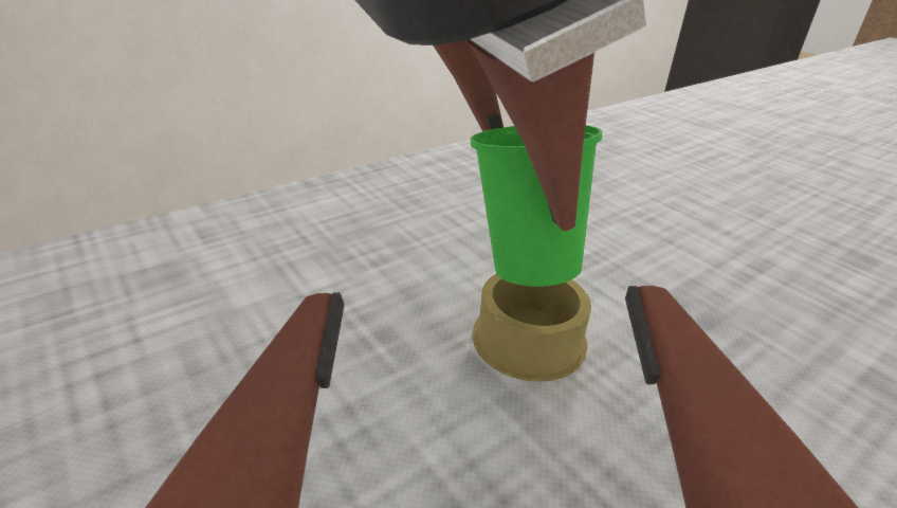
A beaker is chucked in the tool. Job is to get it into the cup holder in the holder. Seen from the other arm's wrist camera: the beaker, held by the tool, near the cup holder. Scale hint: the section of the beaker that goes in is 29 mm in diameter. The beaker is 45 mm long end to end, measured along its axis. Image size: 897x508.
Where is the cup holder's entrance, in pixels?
(536, 296)
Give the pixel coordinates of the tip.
(537, 267)
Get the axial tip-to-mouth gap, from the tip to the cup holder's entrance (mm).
15.2 mm
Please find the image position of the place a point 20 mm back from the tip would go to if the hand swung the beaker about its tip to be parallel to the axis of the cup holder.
(546, 216)
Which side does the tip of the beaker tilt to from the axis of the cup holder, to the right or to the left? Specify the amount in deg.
right, 9 degrees
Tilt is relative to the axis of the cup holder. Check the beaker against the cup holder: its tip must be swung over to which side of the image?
Left
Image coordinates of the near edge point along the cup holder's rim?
(531, 324)
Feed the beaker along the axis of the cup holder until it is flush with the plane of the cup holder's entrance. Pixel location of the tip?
(532, 302)
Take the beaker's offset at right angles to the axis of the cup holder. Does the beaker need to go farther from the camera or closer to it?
Farther from the camera, by 3.9 mm.
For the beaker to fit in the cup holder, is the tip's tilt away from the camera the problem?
No
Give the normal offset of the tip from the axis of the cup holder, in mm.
4.0 mm
